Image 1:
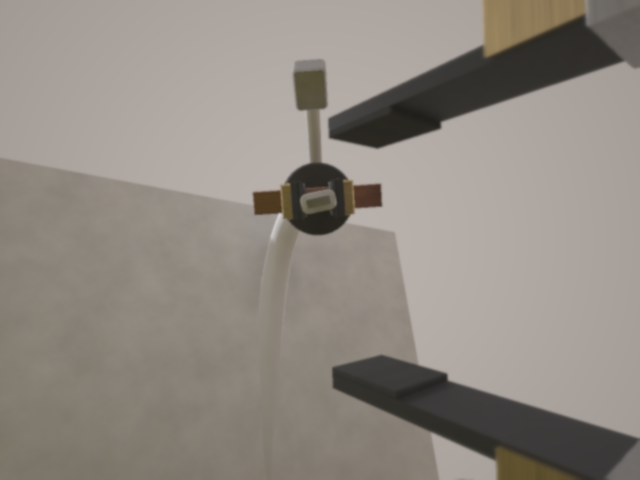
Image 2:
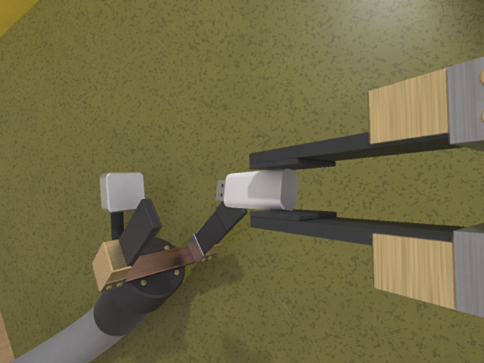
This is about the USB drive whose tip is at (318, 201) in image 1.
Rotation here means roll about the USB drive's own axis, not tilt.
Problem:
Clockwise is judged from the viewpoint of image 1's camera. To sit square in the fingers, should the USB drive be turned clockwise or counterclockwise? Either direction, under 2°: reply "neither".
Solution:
Clockwise
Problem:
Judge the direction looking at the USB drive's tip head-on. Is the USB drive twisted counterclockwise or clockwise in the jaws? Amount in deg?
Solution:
8.6° counterclockwise
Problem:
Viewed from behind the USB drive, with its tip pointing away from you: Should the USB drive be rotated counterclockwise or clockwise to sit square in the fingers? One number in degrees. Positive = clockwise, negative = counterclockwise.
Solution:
-8.6
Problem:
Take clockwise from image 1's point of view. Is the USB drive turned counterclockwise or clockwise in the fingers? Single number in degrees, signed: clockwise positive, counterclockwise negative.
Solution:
-8.6
